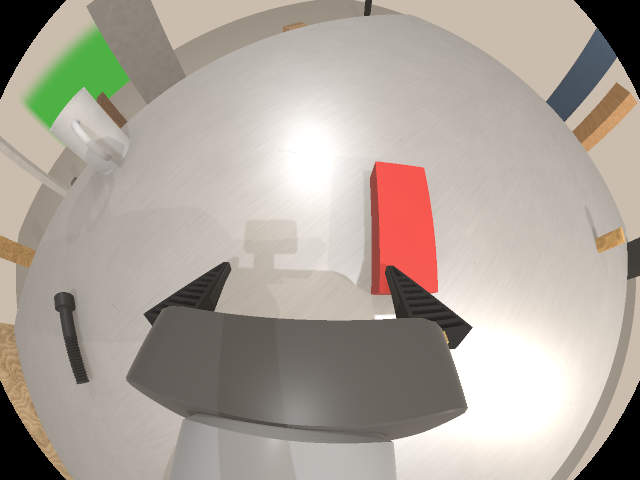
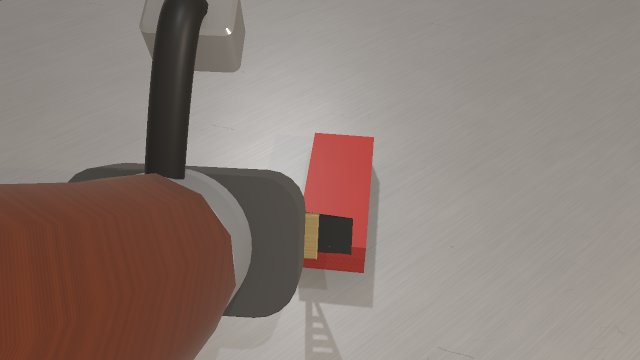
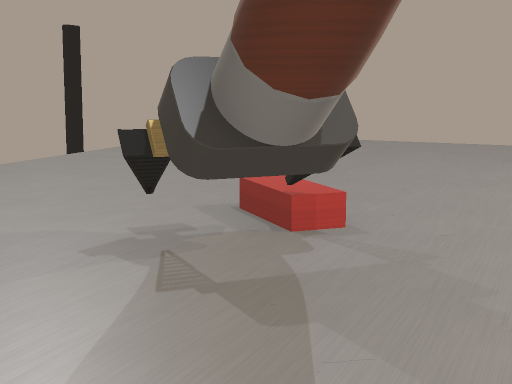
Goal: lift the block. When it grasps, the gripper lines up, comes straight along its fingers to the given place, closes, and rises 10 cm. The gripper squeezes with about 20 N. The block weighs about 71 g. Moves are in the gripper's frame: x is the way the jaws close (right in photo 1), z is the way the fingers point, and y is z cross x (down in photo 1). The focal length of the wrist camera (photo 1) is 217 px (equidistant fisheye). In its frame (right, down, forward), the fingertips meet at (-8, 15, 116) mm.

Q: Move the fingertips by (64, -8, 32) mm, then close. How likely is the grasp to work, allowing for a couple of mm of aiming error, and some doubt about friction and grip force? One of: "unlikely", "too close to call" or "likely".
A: likely
